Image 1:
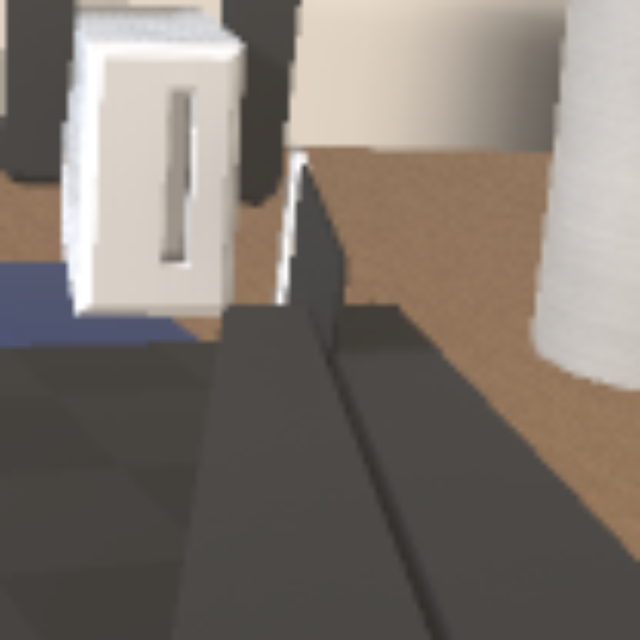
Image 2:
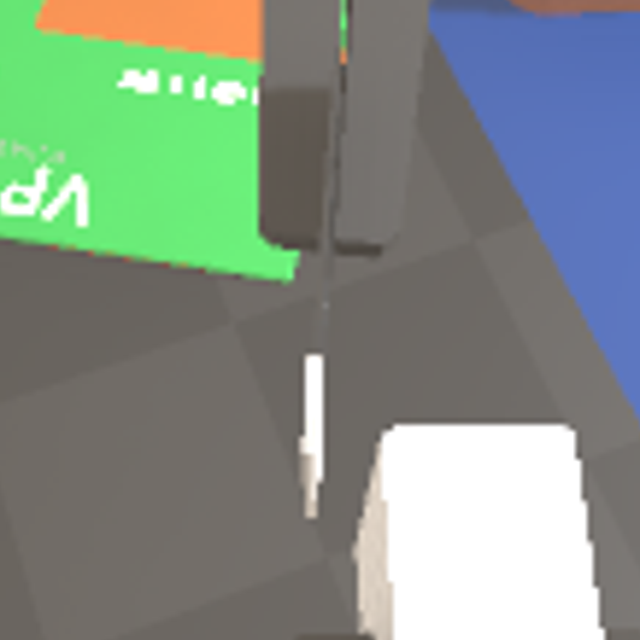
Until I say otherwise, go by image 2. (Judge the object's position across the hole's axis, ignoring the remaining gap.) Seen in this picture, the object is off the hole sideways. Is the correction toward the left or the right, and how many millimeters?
Toward the right, 12.3 mm
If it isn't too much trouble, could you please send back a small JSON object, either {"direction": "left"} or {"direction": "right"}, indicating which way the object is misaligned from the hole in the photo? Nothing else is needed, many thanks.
{"direction": "left"}
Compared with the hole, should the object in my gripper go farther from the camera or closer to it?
It should go closer to the camera.
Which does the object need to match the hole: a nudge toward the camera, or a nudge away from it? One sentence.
It needs a nudge toward the camera.
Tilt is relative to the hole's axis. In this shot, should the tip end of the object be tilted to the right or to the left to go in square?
It should be tilted to the right.
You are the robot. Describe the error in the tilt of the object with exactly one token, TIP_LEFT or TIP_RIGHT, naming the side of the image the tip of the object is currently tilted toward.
TIP_LEFT
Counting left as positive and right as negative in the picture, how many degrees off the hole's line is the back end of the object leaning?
-6°
